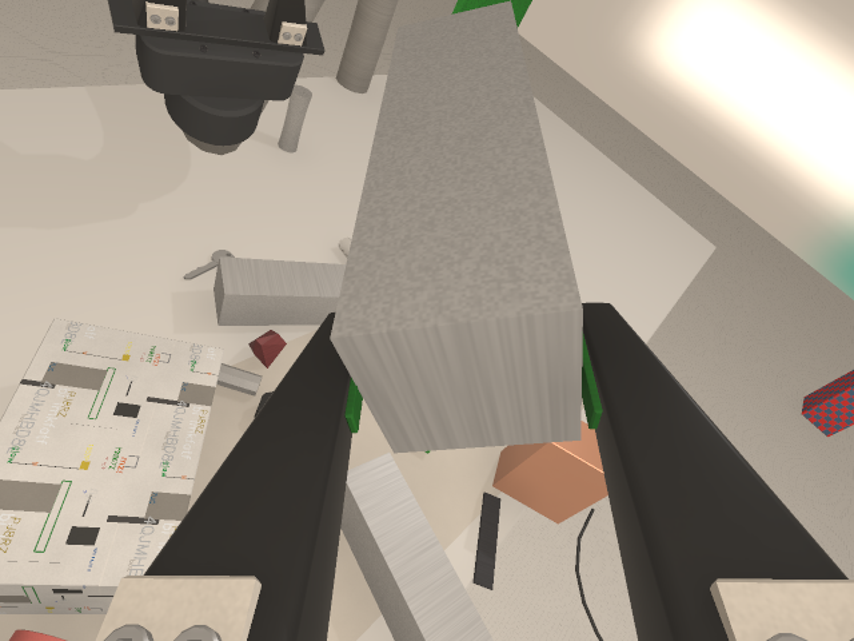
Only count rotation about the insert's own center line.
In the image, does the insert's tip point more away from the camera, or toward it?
away
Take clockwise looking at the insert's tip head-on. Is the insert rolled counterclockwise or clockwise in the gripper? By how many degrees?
clockwise, 8°
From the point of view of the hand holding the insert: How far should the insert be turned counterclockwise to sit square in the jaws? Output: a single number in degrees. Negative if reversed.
-8
